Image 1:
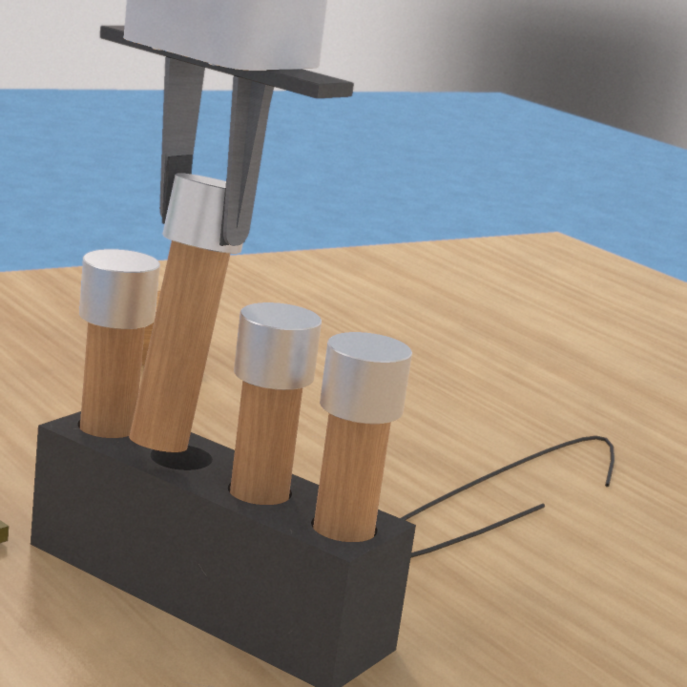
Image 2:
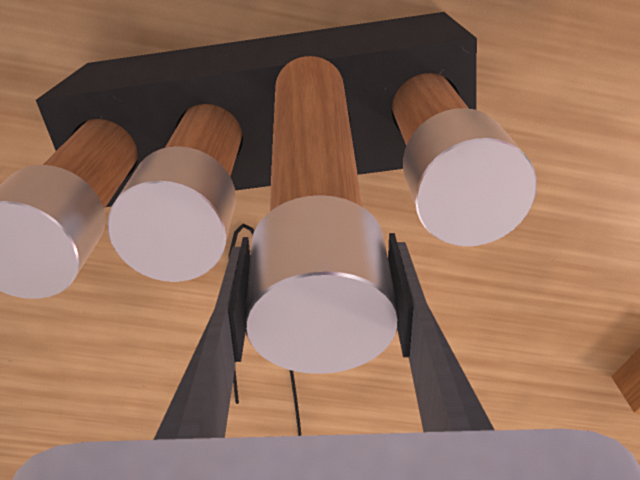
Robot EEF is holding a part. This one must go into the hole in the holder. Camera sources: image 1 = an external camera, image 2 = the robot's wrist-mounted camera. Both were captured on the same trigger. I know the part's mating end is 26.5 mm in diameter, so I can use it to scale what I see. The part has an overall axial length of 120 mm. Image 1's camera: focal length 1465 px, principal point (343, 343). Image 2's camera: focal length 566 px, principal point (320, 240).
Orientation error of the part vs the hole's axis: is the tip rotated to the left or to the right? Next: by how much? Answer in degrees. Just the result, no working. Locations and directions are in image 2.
1° left
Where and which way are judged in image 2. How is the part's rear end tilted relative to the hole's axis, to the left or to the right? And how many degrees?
1° right
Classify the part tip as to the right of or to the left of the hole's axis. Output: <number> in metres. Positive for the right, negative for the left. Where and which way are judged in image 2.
-0.0025
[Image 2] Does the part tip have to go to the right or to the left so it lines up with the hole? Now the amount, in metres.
0.0025 m right
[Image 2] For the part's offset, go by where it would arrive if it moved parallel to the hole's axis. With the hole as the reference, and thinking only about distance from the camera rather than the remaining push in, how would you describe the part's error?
Closer to the camera than the target
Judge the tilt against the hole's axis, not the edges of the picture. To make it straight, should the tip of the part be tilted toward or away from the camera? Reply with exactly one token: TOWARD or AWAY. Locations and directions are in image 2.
AWAY
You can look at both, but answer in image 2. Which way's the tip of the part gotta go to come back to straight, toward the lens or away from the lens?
Away
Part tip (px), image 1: (158, 442)
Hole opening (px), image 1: (181, 457)
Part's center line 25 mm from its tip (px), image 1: (169, 389)
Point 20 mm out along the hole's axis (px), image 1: (185, 417)
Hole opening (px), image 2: (316, 122)
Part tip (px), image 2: (309, 89)
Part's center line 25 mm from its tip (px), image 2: (311, 121)
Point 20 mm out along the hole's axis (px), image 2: (316, 139)
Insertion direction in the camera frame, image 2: [-0.02, -0.51, 0.86]
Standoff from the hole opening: 0.0125 m
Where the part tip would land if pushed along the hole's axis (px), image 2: (309, 80)
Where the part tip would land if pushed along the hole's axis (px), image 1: (155, 467)
